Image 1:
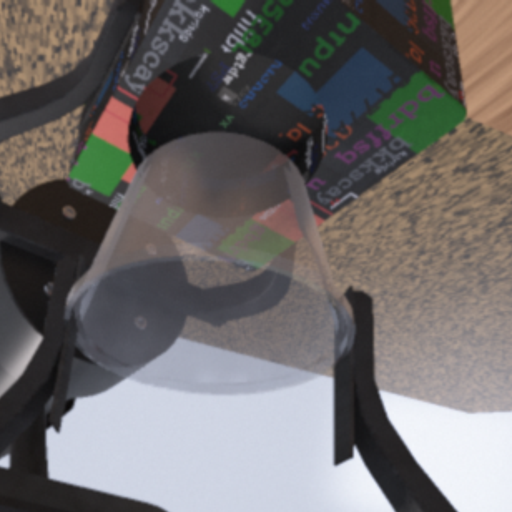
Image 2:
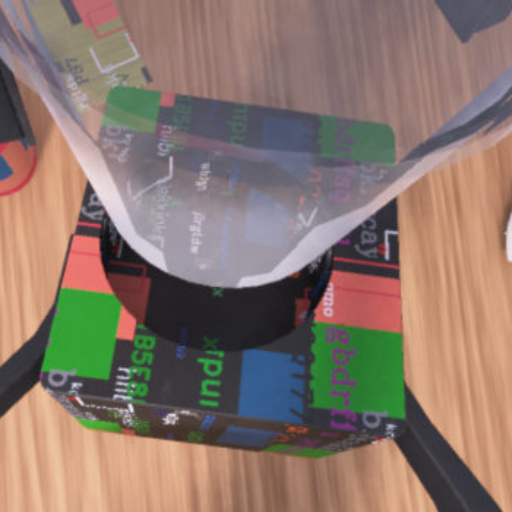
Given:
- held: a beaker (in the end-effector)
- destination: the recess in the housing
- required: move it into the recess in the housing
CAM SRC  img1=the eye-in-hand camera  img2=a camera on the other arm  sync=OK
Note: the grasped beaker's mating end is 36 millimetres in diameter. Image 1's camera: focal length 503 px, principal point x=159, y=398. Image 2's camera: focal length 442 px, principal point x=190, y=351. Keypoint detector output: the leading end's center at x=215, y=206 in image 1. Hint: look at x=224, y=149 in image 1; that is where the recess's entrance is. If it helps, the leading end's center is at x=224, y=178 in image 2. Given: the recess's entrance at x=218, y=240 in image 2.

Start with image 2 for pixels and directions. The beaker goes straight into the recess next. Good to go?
Yes. It's lined up and straight, so slide it straight in.
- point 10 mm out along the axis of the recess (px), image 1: x=221, y=185
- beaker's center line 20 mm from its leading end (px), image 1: x=209, y=289
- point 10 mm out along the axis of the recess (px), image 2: x=225, y=206
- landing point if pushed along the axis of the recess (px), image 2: x=212, y=239
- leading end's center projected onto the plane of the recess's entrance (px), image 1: x=221, y=147
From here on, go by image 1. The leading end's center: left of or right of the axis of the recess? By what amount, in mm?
0.8 mm left
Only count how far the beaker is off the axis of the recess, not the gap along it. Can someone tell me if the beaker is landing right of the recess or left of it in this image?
It's landing left of it.
